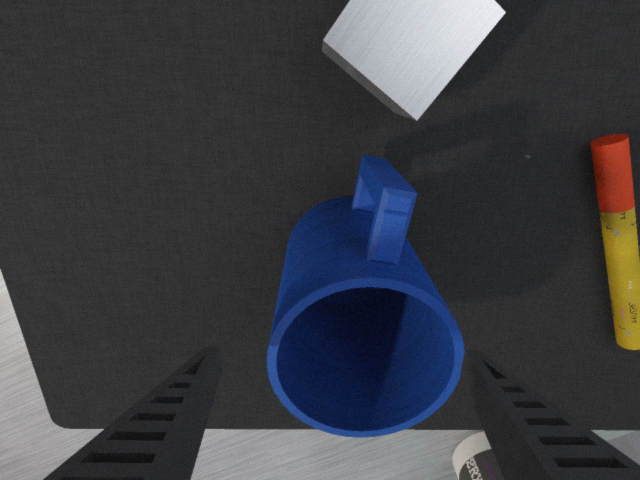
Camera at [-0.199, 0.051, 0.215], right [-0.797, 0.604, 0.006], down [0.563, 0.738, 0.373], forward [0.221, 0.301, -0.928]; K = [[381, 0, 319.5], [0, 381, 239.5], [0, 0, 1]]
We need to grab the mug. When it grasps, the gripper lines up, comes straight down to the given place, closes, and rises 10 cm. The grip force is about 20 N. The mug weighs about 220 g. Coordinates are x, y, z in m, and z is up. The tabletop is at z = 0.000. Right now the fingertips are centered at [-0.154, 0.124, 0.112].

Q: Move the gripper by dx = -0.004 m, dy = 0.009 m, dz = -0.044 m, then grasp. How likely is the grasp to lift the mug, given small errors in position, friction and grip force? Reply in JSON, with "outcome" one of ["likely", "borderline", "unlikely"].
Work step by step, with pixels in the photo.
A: Open fingertips: [265, 301] and [446, 304]
Their height above the table: 0.068 m
Way in: clear.
The fingers overlap it by 0.033 m from their tips.
Width at the pads: 0.072 m
Once gripped, the pads press on it head-on.
Weight: about 220 g
Center of mass: [354, 278], 0.005 m horizontally from the middle of where it's gripped
The pads can hold that.
Answer: {"outcome": "likely"}

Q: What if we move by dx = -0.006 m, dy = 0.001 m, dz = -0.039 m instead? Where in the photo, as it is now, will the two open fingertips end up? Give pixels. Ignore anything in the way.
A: [254, 293] and [444, 296]

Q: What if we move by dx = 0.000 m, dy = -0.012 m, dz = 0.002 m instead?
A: [193, 337] and [445, 341]
